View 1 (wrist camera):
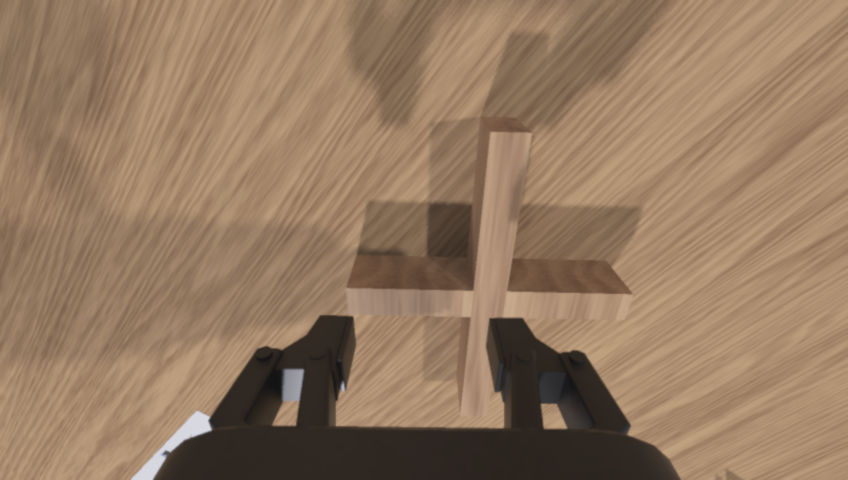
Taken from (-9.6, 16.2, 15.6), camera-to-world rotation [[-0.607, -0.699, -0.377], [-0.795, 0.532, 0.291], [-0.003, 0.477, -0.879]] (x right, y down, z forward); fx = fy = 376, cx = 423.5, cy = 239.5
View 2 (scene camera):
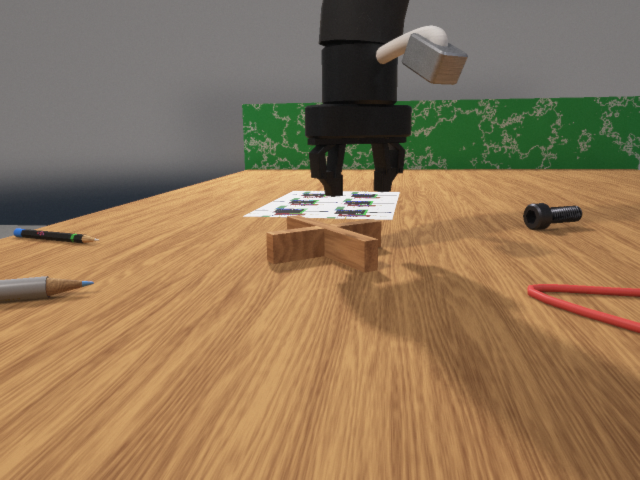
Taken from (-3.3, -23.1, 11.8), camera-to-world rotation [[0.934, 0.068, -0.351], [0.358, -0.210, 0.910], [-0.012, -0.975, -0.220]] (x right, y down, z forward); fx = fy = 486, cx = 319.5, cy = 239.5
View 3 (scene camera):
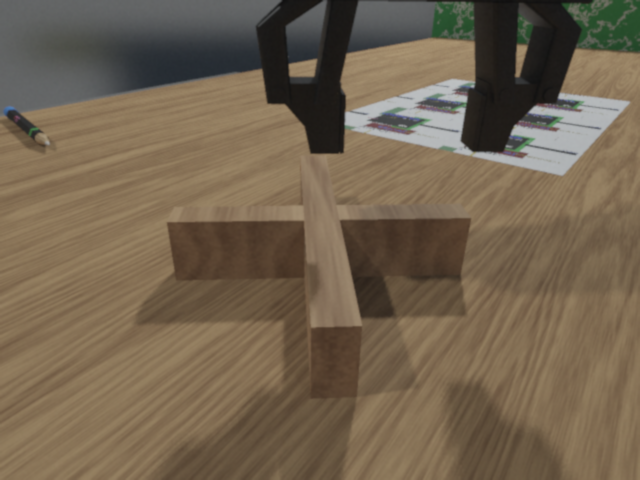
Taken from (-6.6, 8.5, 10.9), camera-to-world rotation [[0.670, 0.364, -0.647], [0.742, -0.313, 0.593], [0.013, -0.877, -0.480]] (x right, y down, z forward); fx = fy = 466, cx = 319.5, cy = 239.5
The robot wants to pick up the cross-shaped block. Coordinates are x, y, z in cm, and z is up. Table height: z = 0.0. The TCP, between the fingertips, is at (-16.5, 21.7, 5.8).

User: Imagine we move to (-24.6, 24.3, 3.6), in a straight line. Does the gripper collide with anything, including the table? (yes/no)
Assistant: no

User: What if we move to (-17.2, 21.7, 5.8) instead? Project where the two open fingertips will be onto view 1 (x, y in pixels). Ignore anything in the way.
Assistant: (368, 342) and (497, 343)

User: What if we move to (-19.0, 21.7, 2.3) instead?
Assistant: (405, 308) and (505, 309)

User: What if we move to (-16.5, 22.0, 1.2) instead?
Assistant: (368, 262) and (467, 263)

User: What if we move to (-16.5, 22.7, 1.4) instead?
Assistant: (354, 273) and (453, 274)

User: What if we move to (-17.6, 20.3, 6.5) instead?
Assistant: (407, 343) and (545, 345)

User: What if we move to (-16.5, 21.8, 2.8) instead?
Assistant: (366, 280) and (475, 281)

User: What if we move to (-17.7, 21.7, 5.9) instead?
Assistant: (377, 352) and (505, 353)

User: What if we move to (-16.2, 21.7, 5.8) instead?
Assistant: (348, 324) and (481, 326)
